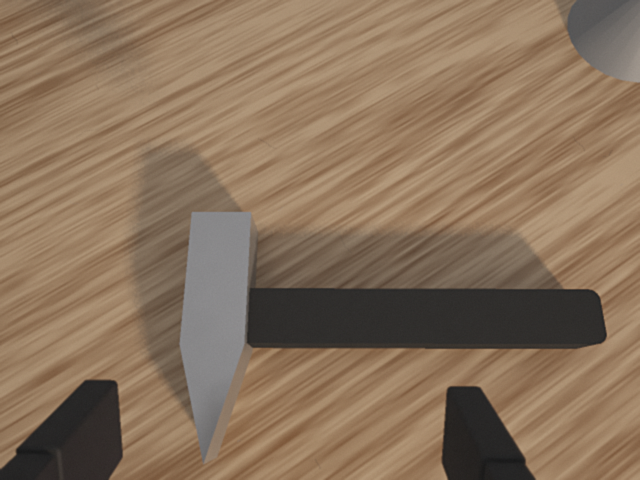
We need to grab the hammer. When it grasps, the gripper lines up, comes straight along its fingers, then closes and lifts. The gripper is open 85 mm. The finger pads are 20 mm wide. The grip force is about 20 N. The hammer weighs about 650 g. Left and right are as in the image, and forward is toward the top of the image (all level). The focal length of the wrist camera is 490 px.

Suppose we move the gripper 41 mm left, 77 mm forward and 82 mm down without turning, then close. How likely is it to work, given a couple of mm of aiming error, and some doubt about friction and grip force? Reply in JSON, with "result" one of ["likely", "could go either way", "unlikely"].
{"result": "could go either way"}
